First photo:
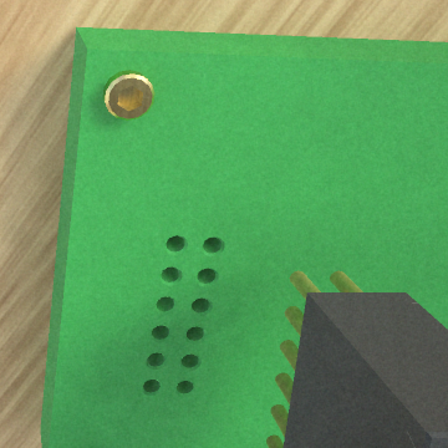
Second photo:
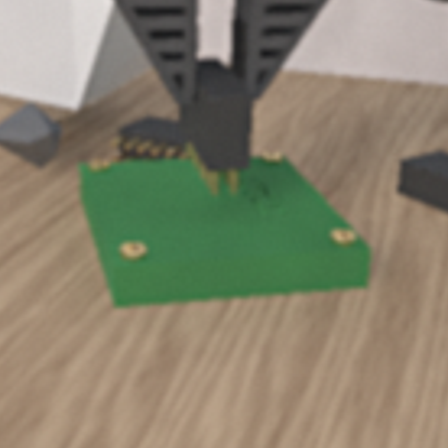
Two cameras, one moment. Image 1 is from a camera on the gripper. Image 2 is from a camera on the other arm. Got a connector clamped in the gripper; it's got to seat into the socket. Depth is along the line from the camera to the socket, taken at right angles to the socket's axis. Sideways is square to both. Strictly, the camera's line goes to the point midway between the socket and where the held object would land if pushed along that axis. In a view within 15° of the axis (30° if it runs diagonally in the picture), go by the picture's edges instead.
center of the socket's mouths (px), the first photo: (181, 320)
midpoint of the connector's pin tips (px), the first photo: (304, 362)
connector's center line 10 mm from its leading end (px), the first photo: (348, 425)
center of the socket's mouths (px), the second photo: (259, 195)
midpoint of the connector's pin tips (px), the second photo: (211, 172)
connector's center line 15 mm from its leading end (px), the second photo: (213, 119)
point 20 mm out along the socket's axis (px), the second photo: (263, 124)
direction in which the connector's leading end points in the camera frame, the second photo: [-0.05, 0.86, 0.50]
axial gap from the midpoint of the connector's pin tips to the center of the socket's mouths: 7.6 mm
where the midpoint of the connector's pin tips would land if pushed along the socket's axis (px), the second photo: (210, 199)
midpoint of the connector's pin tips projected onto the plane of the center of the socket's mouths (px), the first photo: (278, 321)
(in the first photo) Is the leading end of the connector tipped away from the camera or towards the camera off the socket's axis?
away
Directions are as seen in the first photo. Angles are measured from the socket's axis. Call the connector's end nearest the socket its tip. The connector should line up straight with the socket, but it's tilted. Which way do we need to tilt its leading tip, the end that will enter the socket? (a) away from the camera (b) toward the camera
b
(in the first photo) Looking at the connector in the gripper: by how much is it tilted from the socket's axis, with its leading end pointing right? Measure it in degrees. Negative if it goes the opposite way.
-3
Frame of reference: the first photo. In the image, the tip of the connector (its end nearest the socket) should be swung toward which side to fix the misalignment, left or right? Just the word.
right
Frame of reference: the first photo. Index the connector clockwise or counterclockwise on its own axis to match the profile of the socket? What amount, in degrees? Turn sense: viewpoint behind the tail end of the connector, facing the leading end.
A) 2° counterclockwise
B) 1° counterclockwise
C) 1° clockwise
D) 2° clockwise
D
